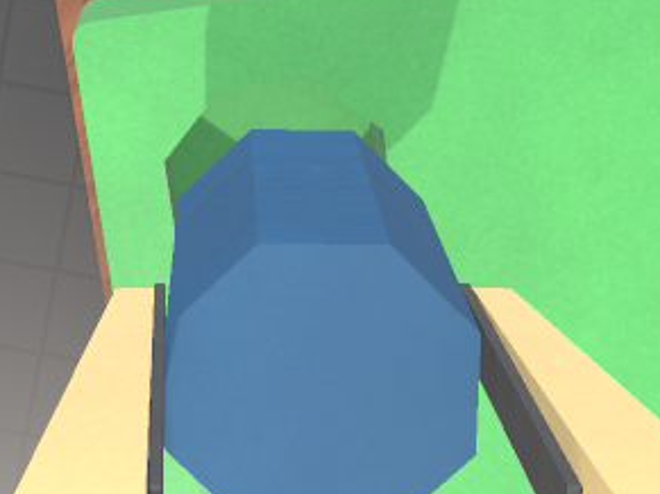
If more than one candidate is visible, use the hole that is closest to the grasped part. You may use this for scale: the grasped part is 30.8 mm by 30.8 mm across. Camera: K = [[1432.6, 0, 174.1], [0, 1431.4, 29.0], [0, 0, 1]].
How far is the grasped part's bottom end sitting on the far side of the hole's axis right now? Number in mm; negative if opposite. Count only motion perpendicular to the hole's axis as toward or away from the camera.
+1
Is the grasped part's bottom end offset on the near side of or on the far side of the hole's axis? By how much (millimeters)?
far side, 1 mm
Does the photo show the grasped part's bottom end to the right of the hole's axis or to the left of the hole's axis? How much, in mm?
right, 1 mm
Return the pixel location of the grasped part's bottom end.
(299, 246)
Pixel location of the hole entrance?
(279, 189)
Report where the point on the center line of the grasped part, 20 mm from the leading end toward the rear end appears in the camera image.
(308, 307)
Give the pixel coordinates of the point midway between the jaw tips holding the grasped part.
(311, 308)
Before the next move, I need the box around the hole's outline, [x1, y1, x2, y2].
[166, 79, 392, 296]
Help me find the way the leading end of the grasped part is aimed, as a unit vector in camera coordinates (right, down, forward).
[0.04, -0.19, 0.98]
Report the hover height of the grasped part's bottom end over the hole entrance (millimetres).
21 mm
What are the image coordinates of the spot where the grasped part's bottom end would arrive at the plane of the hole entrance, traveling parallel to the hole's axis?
(286, 196)
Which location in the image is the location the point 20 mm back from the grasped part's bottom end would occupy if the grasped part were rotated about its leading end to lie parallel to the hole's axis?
(314, 306)
